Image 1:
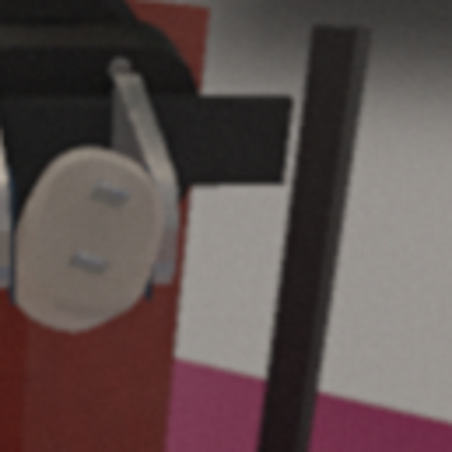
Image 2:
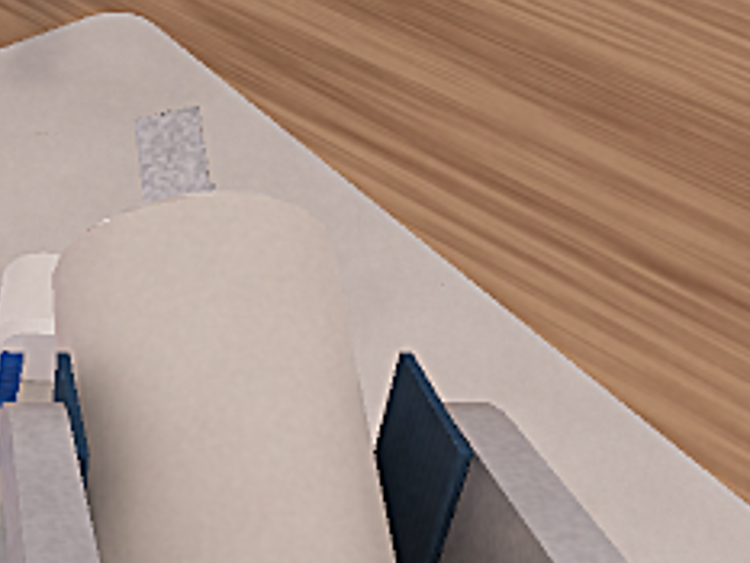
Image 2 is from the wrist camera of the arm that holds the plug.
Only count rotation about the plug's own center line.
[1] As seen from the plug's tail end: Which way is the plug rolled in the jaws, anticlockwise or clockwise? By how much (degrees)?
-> anticlockwise, 19°
